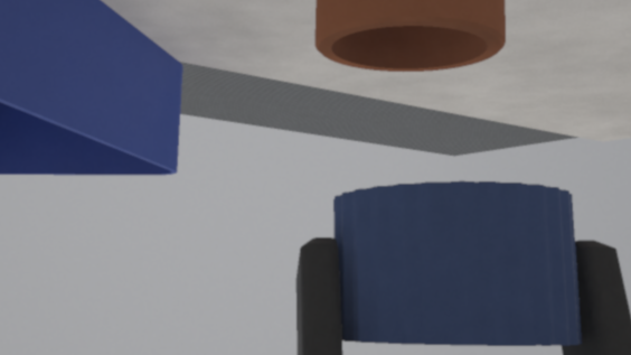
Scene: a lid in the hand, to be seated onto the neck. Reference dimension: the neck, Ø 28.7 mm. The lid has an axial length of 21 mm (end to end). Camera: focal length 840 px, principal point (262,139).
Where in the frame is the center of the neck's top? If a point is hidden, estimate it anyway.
(408,49)
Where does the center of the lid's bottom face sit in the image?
(449,198)
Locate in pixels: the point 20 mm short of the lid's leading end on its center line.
(454,335)
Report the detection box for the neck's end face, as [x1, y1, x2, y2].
[318, 21, 501, 71]
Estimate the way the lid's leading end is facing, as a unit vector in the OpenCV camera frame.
[0.01, -0.98, 0.20]
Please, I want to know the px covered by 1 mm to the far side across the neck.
1.8
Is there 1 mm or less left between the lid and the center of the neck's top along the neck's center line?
No
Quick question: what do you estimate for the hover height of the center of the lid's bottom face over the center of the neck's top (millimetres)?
22.6 mm
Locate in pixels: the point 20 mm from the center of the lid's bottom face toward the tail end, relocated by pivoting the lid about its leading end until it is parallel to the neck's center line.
(449,335)
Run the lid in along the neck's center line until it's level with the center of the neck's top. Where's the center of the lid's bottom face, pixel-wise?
(449,52)
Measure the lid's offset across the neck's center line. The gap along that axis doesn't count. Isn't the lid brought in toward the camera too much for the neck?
No
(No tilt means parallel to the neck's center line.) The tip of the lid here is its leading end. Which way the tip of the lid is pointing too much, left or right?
It points too much to the left.
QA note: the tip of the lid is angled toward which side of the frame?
Left
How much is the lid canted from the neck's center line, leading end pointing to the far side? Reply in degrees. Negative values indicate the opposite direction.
1
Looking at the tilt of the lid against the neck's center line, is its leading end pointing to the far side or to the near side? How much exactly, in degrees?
Far side, 1°
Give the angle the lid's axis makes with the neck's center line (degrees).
2°
